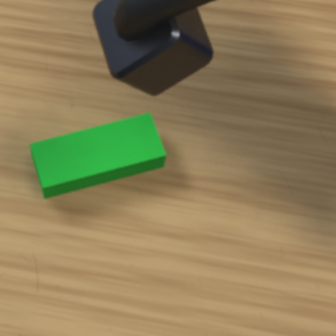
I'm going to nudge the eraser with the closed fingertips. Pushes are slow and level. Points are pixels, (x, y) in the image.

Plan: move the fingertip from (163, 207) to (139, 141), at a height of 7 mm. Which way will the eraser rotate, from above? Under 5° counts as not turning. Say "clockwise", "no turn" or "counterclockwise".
counterclockwise
